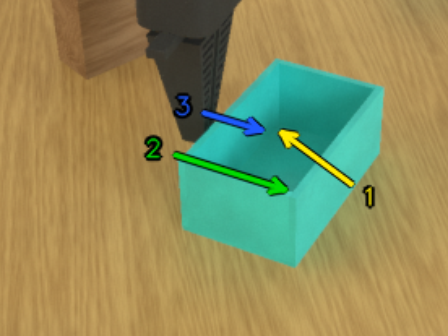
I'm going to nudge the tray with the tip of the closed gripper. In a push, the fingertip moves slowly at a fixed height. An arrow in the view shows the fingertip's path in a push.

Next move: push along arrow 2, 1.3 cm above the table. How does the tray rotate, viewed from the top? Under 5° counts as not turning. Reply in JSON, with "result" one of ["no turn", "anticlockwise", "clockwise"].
{"result": "anticlockwise"}
